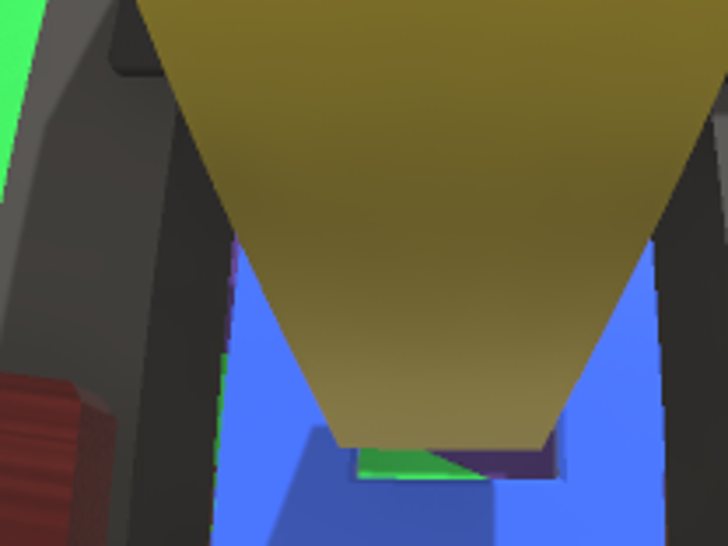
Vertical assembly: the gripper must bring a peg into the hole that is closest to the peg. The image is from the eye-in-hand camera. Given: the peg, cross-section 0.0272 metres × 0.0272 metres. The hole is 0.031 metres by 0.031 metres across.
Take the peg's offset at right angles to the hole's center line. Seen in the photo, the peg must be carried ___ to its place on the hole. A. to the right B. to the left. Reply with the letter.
A
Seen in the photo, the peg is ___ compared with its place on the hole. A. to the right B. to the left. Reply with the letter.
B
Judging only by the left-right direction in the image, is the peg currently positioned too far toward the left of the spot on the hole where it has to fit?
Yes
